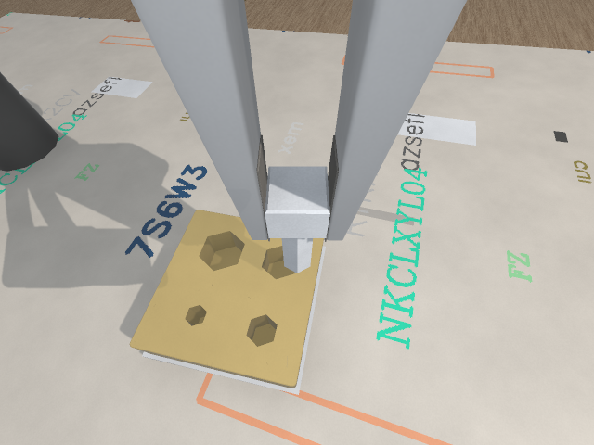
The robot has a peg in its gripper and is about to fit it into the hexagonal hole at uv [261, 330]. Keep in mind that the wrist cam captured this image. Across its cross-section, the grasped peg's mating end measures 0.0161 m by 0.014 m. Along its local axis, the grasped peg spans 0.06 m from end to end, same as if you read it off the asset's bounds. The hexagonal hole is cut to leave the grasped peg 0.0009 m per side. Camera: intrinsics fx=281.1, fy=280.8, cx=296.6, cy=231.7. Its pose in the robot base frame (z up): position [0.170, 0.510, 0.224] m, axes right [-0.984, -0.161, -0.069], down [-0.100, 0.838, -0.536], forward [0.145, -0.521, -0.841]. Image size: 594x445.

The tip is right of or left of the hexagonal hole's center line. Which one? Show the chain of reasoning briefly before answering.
Tip at (297, 259), hexagonal hole at (261, 330)
Gap along the axis ≈ 28.0 mm
Pushed straight in, it lands at (297, 279)
Its miss has a component of 42.8 px right
Scale that way ≈ 1.68 px/mm
Offset = 42.8 / 1.68 = 25.5 mm
Answer: right

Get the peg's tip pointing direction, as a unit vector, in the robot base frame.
[0.07, 0.00, -1.00]

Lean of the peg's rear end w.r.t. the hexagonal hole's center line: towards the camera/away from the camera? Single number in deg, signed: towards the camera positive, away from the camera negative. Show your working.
Tip at (297, 259)
50 mm back along its center line: (297, 203)
If it were straight, that would be at (297, 203)
The difference has a component of 0.3 px away from the camera
At about 2.05 px/mm, that's 0.3 / 2.05 = 0.1 mm
Its rear end leans asin(0.1 / 50) = 0° that way
Answer: 0

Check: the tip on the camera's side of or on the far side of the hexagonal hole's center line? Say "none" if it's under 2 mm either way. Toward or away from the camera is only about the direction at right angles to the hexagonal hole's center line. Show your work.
Tip at (297, 259), hexagonal hole at (261, 330)
Gap along the axis ≈ 28.0 mm
Pushed straight in, it lands at (297, 279)
Its miss has a component of 43.5 px away from the camera
Scale that way ≈ 1.63 px/mm
Offset = 43.5 / 1.63 = 26.7 mm
Answer: far side

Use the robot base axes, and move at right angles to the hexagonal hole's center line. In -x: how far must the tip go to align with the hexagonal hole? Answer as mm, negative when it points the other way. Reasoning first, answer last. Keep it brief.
Move right ≈ -25.5 mm, along [-0.94, -0.34, -0.07]
Move away from the camera ≈ -26.6 mm, along [0.34, -0.94, 0.03]
x: -25.5 × -0.94 + -26.6 × 0.34 = 14.9 mm
Answer: -14.9

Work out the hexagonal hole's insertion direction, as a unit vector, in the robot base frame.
[0.07, 0.00, -1.00]

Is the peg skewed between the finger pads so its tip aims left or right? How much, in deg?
0 degrees

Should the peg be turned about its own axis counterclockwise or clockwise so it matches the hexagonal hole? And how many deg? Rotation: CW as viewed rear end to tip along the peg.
clockwise, 12 degrees

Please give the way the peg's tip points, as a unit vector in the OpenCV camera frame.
[0.00, 0.53, 0.85]

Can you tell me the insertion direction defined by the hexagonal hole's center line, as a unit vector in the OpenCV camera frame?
[0.00, 0.52, 0.85]
